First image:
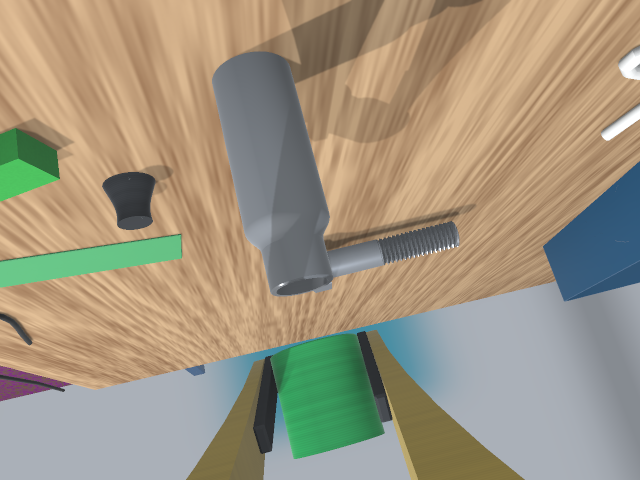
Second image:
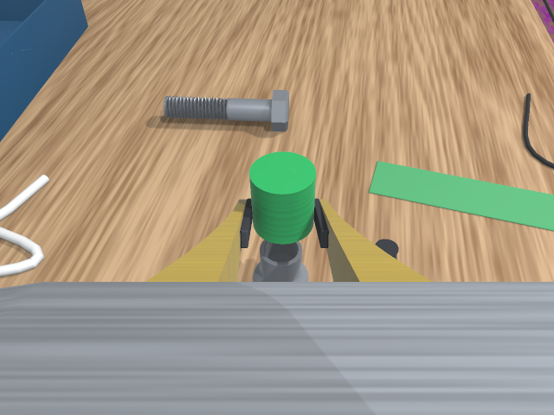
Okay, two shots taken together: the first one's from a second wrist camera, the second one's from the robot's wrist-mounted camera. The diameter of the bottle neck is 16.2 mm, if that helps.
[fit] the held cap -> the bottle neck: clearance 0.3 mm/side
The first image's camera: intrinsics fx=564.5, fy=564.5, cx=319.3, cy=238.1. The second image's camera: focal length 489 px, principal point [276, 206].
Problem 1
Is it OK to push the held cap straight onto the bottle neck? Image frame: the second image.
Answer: No. Move the held cap 1 mm to the left and 1 mm away from the viewer. Then slide it straight on.
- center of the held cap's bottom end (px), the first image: [313, 346]
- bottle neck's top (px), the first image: [302, 286]
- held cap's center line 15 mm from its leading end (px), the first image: [330, 409]
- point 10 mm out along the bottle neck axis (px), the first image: [311, 325]
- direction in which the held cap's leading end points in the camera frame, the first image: [-0.26, -0.92, 0.30]
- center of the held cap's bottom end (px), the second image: [283, 222]
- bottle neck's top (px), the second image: [281, 248]
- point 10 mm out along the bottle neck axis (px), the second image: [281, 230]
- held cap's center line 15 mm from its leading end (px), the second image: [282, 190]
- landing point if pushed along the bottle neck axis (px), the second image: [282, 250]
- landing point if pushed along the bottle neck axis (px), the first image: [299, 286]
